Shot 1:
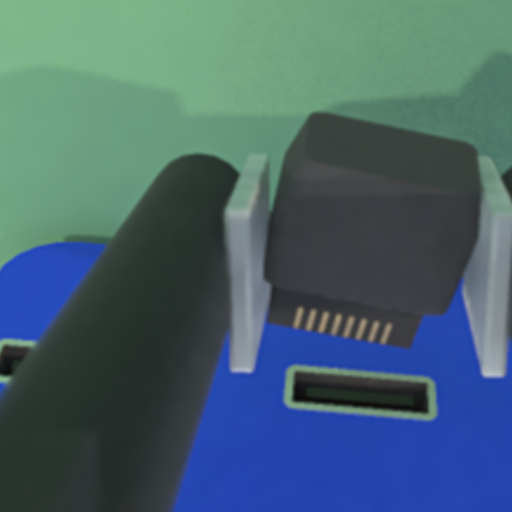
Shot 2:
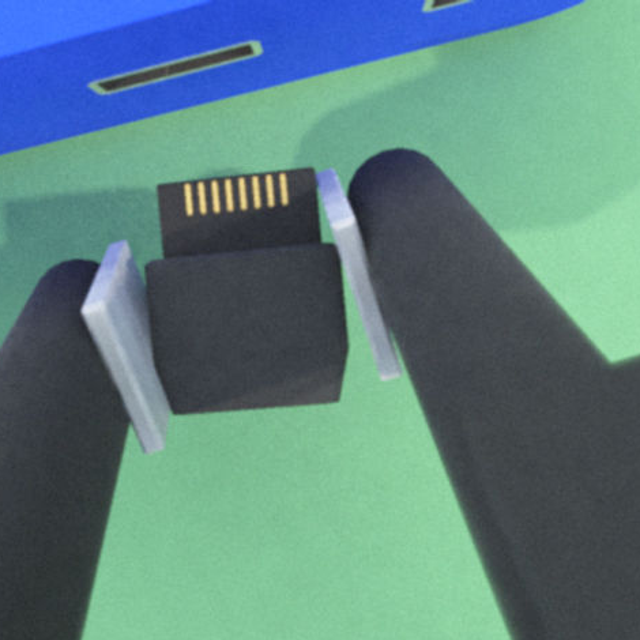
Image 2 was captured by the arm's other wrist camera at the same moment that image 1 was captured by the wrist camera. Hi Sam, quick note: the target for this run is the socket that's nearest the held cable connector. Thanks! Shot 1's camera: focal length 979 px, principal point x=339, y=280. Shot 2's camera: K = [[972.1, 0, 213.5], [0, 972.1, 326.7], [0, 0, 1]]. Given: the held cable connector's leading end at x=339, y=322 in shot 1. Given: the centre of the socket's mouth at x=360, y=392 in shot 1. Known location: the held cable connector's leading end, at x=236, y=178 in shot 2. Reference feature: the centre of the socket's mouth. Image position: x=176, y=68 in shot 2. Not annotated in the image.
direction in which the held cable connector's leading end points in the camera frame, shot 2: [-0.09, -1.00, -0.02]
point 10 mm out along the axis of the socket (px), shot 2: x=194, y=149
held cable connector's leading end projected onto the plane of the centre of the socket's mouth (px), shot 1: x=328, y=399
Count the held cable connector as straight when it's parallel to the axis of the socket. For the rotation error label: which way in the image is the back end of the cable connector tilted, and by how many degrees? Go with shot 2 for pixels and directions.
Left, 7°
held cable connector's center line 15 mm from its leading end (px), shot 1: x=367, y=234
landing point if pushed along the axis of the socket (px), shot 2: x=209, y=55
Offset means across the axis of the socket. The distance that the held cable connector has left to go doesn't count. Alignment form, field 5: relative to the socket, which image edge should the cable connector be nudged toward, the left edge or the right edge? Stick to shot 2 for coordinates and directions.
Left edge
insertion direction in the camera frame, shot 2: [-0.22, -0.98, -0.04]
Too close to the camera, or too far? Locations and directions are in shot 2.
Too close.
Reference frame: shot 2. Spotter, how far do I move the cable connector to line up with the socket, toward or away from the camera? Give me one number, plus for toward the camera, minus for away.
-2.4 mm
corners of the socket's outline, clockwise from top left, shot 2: x=95, y=83, x=250, y=43, x=255, y=54, x=107, y=91
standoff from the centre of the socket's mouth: 14.7 mm
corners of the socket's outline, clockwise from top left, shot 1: x=294, y=370, x=427, y=382, x=429, y=414, x=291, y=402
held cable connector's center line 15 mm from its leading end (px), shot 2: x=248, y=304
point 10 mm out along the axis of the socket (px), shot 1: x=369, y=340
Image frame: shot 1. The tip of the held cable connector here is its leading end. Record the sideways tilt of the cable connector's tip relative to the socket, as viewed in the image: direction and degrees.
Left, 7°
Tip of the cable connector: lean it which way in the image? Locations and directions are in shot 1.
Right
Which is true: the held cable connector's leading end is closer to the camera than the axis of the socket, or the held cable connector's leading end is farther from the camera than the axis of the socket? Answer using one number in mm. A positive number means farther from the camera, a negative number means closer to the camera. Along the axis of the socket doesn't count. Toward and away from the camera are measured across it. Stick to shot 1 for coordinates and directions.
-2.4
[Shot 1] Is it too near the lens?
Yes
